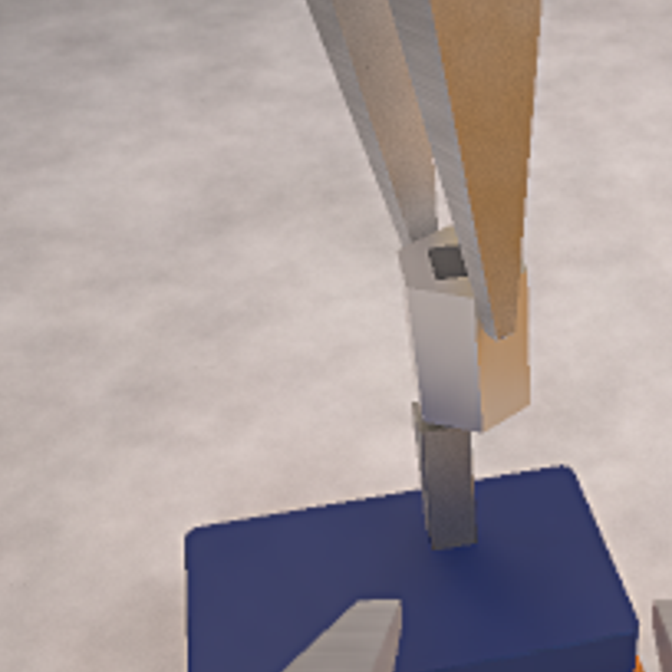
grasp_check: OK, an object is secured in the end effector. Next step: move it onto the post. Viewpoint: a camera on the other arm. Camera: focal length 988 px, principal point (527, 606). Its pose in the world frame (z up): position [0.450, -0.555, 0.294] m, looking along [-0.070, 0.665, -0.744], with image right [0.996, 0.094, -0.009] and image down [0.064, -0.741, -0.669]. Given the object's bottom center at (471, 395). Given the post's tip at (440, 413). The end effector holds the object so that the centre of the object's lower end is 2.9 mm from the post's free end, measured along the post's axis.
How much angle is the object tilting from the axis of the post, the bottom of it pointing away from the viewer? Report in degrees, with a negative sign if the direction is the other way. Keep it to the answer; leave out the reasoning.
1.9
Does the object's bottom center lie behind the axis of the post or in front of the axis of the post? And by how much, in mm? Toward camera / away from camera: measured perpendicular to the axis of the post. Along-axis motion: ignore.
2.7 mm behind
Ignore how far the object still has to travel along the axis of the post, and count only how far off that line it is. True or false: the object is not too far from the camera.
False
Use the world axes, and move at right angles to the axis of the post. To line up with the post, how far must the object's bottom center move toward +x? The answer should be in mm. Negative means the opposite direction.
-7.3
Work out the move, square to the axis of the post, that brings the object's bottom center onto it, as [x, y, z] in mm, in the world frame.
[-7.3, -4.2, 0.0]
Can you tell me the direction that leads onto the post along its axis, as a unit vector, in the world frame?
[0.00, 0.00, -1.00]
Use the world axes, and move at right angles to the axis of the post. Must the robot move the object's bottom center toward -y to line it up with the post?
Yes
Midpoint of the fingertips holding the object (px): (462, 307)
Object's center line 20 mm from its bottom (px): (466, 325)
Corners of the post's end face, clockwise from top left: (410, 402), (460, 394), (471, 425), (419, 433)
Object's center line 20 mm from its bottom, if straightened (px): (467, 323)
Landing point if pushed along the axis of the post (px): (472, 404)
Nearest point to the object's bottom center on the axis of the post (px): (439, 403)
